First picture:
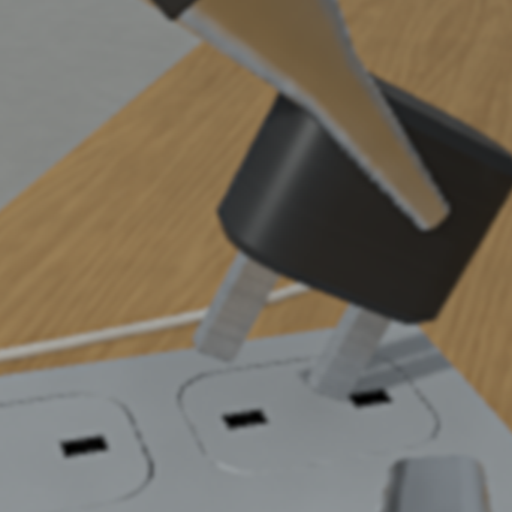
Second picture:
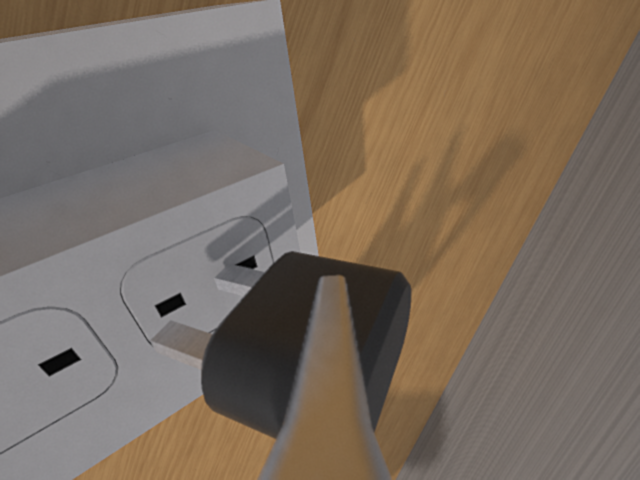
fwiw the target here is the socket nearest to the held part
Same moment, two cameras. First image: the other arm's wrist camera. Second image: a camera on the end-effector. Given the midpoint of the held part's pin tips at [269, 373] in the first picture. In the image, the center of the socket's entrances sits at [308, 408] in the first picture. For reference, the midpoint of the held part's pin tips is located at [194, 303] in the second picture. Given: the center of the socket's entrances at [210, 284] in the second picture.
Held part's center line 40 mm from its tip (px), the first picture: [389, 158]
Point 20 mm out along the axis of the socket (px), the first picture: [312, 301]
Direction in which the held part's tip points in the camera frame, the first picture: [-0.49, 0.83, 0.26]
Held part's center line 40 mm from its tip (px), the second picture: [343, 347]
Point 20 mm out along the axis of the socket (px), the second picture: [243, 326]
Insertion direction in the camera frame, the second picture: [-0.60, -0.42, 0.69]
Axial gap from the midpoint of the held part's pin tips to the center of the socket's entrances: 7 mm
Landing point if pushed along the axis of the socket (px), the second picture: [185, 289]
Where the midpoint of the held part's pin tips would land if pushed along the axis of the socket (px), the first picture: [268, 407]
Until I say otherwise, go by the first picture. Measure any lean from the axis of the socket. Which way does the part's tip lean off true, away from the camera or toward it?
Toward
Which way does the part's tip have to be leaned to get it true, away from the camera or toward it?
Away
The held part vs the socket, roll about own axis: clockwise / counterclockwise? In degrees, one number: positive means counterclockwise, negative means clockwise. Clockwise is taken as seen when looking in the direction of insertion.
-2
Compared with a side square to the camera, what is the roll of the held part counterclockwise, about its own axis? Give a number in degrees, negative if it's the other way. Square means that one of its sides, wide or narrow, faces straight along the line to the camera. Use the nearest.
+29
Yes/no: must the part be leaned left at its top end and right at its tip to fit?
yes
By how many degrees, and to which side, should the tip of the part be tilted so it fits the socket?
26° to the right
